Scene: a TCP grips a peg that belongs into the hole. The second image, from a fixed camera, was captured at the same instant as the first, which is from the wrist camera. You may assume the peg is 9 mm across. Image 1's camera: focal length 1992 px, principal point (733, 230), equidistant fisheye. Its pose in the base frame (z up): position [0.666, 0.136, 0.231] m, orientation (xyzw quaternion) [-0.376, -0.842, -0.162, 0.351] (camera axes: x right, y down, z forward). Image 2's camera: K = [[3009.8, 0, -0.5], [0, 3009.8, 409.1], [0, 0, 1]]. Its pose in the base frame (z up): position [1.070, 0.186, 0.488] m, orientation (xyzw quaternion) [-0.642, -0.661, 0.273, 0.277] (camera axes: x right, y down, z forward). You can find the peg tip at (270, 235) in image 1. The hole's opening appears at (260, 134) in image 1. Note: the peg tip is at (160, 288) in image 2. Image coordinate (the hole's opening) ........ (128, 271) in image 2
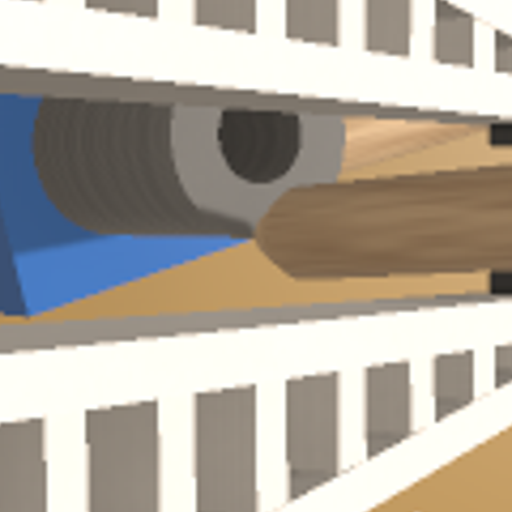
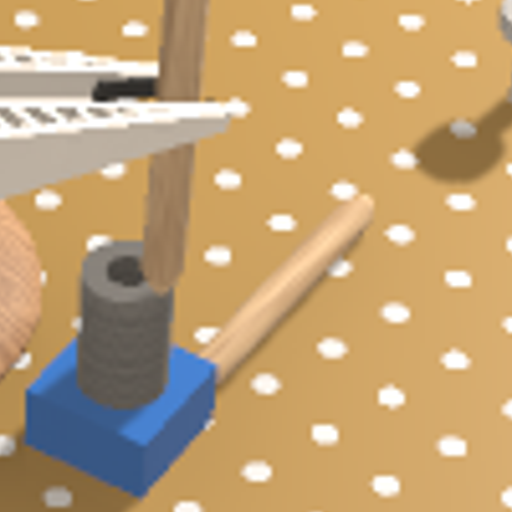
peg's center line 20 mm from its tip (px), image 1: (403, 225)
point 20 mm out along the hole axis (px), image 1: (377, 128)
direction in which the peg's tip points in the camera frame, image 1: [-0.77, 0.05, 0.64]
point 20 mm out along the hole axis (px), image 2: (132, 199)
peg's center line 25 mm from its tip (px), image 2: (169, 190)
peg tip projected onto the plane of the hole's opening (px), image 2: (160, 295)
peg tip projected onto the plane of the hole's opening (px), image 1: (260, 235)

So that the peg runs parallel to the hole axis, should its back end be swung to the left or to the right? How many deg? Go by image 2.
1° left

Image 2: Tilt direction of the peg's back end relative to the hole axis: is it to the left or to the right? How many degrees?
1° right

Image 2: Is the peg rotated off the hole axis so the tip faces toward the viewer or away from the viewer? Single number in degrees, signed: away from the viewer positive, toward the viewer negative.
-5

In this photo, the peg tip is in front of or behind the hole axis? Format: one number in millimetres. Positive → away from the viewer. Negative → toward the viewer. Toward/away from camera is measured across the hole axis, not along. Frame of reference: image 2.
-6.9

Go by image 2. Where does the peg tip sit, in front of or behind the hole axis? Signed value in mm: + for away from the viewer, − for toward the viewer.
-6.9

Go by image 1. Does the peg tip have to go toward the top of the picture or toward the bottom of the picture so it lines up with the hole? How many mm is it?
9.9 mm up
